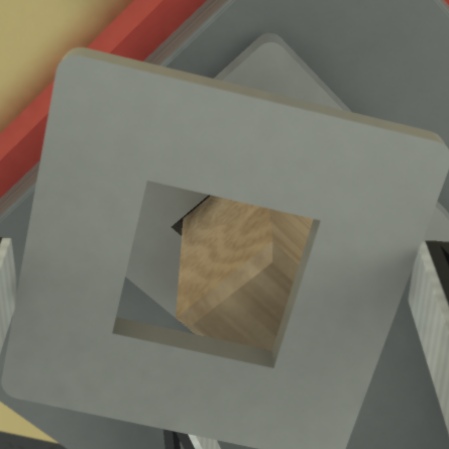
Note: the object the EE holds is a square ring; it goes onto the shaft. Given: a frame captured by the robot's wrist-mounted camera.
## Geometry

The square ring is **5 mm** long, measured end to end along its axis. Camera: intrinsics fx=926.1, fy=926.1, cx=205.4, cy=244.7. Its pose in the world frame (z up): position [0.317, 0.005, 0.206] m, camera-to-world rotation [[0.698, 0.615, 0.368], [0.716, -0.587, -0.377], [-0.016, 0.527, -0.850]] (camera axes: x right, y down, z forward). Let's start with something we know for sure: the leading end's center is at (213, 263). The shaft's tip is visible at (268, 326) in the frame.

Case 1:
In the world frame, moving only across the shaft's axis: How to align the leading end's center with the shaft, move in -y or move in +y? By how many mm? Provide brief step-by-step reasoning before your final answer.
Move right ≈ 8.6 mm, along [0.66, 0.75, 0.00]
Move away from the camera ≈ 17.5 mm, along [0.75, -0.66, 0.00]
y: 8.6 × 0.75 + 17.5 × -0.66 = -5.1 mm
So: -y, 5.1 mm

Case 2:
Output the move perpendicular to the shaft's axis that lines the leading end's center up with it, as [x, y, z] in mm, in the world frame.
[18.8, -5.2, 0.0]

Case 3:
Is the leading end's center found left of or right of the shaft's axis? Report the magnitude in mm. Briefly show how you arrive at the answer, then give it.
Leading end at (213, 263), shaft at (268, 326)
Gap along the axis ≈ 6.7 mm
Pushed straight on, it lands at (213, 240)
Its miss has a component of 51.7 px left
Scale that way ≈ 6.03 px/mm
Offset = 51.7 / 6.03 = 8.6 mm
So: Left, 8.6 mm

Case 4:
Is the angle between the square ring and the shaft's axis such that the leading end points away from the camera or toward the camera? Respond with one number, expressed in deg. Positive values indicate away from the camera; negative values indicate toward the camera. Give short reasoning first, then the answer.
Leading end at (213, 263)
10 mm back along its center line: (213, 292)
If it were straight, that would be at (212, 300)
The difference has a component of 7.6 px toward the camera
At about 5.65 px/mm, that's 7.6 / 5.65 = 1.3 mm
Its tail end leans asin(1.3 / 10) = 7° that way, so its leading end points away from the camera
So: 7

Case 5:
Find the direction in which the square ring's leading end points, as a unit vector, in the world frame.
[0.09, -0.09, -0.99]

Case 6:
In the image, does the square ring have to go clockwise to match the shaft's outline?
Yes.

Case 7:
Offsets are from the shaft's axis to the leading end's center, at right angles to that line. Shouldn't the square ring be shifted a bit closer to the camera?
No

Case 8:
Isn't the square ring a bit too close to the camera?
Yes

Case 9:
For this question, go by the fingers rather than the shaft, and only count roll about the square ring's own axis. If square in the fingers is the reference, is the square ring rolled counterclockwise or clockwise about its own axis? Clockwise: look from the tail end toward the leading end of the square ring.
Clockwise
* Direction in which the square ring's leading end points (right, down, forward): [0.01, -0.41, 0.91]
